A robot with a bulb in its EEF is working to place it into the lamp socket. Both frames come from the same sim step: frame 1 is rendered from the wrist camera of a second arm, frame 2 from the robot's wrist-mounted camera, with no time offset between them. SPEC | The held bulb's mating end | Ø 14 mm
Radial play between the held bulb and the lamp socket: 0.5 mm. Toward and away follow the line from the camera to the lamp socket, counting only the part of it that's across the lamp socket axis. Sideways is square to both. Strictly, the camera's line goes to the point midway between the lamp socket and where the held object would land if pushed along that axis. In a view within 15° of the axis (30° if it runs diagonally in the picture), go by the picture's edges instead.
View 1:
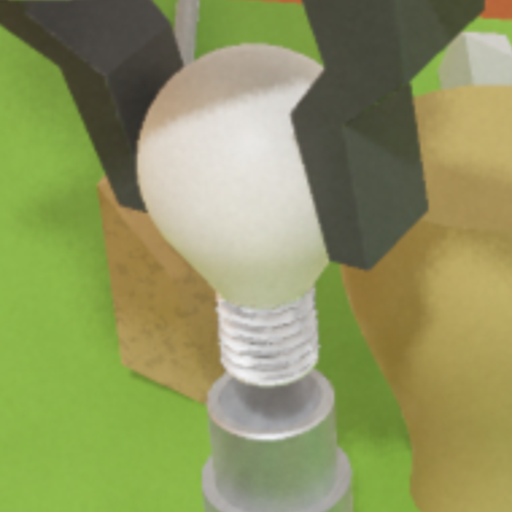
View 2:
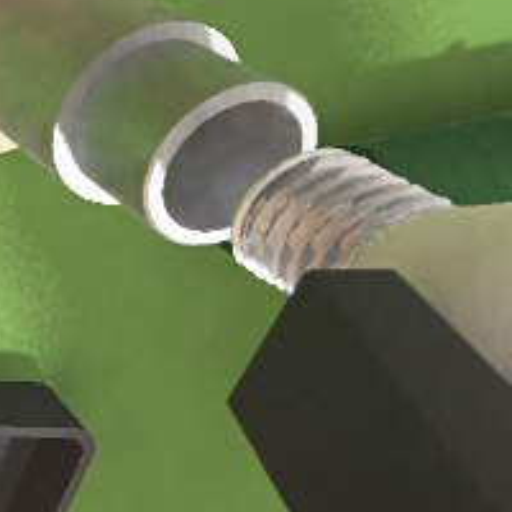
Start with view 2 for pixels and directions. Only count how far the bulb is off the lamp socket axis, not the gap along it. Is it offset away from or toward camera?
Away
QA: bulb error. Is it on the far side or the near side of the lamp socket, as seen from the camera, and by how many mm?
Far side, 2 mm
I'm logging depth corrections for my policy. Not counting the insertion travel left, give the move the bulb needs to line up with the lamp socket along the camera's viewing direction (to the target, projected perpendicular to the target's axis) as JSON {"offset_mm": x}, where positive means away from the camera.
{"offset_mm": -2}
